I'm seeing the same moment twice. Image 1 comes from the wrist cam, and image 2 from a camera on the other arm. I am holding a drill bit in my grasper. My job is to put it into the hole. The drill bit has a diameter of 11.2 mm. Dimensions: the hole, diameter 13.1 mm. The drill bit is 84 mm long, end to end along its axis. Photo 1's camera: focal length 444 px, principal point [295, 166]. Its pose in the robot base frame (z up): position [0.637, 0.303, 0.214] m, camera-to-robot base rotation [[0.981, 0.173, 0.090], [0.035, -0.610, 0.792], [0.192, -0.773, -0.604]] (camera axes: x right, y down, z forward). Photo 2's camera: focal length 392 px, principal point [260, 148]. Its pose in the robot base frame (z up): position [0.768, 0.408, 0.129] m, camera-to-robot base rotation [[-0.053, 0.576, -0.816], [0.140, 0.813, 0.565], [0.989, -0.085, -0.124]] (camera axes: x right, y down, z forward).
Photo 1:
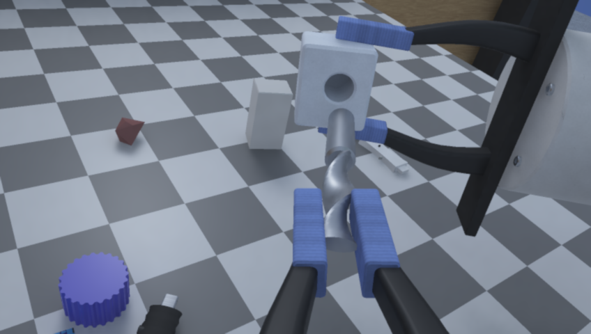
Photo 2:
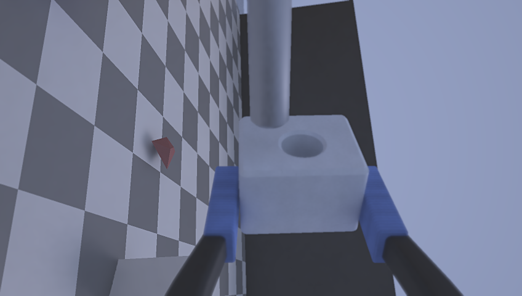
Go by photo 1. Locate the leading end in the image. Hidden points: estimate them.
[341, 119]
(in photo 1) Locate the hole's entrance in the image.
[339, 88]
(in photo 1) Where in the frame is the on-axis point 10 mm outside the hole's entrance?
[341, 96]
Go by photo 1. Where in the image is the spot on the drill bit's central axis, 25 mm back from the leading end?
[340, 145]
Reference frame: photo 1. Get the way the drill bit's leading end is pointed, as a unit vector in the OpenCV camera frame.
[0.10, -0.49, 0.86]
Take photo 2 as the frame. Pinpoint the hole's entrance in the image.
[302, 143]
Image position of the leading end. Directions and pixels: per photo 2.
[269, 121]
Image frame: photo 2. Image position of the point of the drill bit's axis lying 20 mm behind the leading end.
[269, 54]
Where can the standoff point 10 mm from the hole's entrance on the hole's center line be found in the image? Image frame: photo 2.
[304, 115]
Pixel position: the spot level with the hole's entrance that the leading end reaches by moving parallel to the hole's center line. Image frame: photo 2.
[269, 147]
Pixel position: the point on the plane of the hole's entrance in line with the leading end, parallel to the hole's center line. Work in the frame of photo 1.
[339, 111]
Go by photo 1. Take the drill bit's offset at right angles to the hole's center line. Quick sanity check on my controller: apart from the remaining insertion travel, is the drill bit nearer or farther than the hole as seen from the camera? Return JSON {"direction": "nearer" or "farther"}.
{"direction": "farther"}
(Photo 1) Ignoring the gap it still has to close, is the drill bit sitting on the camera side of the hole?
No
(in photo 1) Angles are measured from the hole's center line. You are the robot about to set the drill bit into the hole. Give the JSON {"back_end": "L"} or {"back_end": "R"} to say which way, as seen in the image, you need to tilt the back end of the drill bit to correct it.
{"back_end": "R"}
